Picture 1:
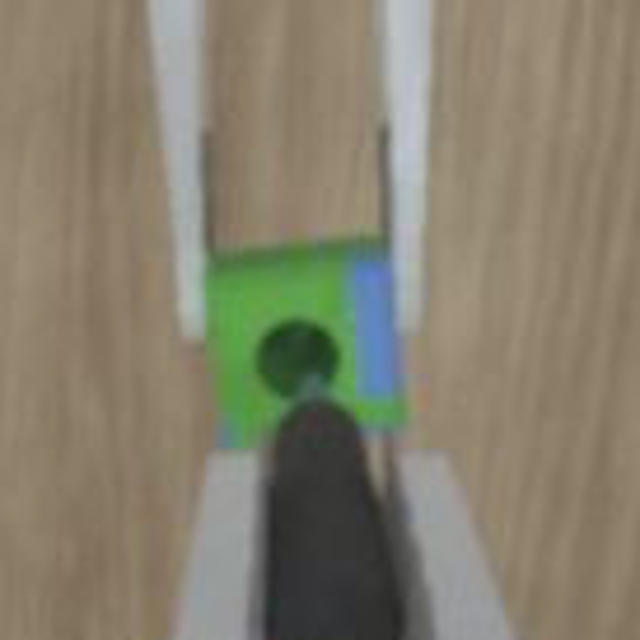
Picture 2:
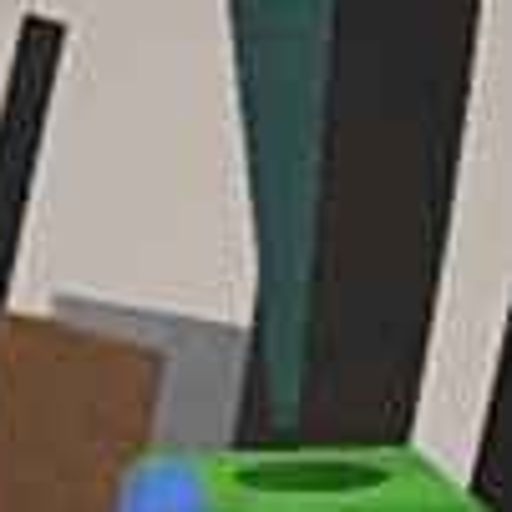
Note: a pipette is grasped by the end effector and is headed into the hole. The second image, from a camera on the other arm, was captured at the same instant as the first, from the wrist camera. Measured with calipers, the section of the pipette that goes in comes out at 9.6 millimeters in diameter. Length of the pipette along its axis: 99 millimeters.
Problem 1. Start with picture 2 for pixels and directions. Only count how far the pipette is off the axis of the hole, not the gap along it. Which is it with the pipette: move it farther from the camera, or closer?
Move it closer to the camera, 2 mm.
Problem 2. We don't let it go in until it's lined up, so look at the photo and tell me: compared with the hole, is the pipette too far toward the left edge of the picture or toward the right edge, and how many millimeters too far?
Toward the left edge, 2 mm
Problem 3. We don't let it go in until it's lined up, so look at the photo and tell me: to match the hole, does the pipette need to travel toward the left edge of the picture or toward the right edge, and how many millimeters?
Toward the right edge, 2 mm
